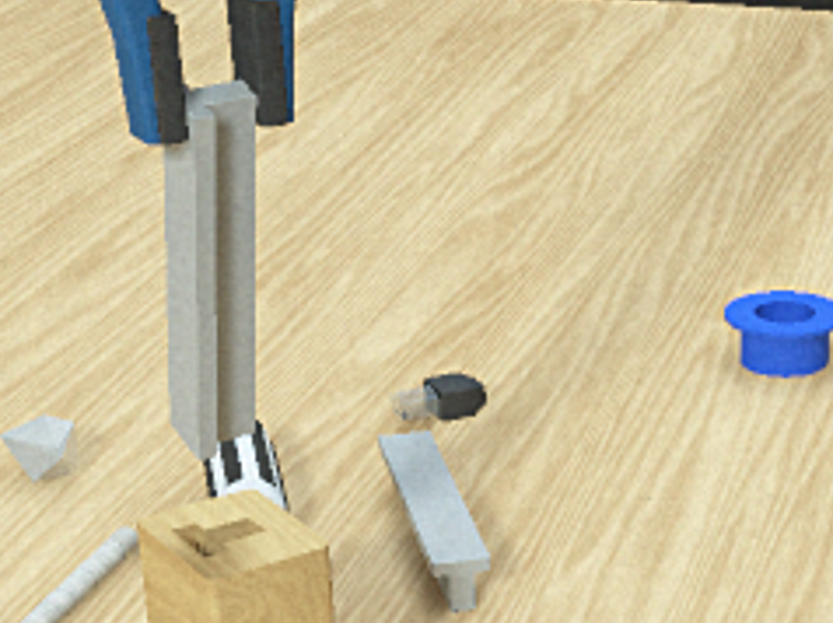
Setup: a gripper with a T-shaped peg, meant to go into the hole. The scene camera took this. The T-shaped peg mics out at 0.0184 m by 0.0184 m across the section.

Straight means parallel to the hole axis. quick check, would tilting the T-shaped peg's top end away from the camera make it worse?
no
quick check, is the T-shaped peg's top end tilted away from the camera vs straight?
no
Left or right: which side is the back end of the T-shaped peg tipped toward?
Right
